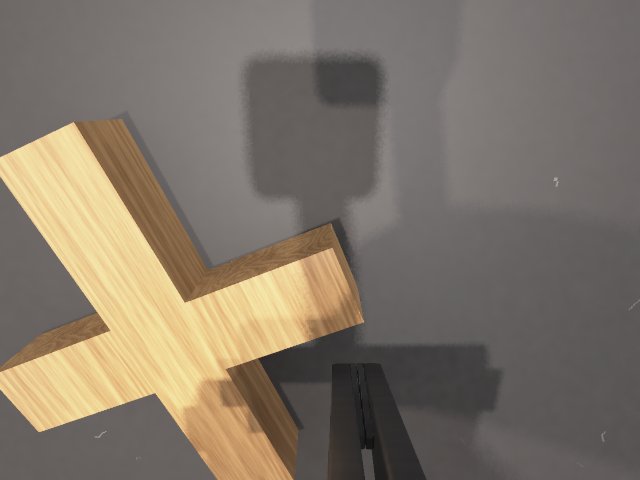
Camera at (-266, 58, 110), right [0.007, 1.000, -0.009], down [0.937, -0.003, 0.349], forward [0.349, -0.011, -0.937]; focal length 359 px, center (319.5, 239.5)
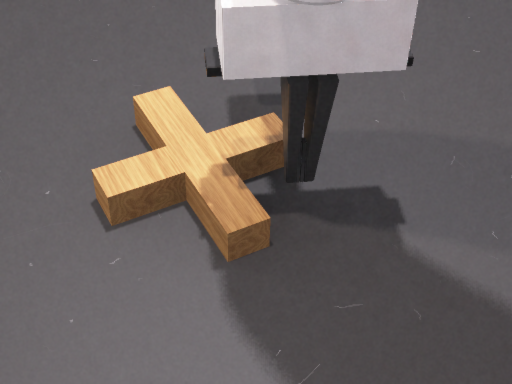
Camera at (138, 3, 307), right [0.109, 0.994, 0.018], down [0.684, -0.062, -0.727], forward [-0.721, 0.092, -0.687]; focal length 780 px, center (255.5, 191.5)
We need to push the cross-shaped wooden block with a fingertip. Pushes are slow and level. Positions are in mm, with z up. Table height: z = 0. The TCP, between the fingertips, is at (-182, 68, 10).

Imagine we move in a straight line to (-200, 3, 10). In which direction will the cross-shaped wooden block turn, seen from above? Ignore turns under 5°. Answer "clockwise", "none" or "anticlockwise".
none

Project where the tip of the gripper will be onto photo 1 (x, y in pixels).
(157, 321)

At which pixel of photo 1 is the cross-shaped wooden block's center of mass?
(182, 329)

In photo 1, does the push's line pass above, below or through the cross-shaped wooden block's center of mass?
Through it

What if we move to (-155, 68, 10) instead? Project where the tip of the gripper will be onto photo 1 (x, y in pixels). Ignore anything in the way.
(354, 428)

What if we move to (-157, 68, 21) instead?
(356, 451)
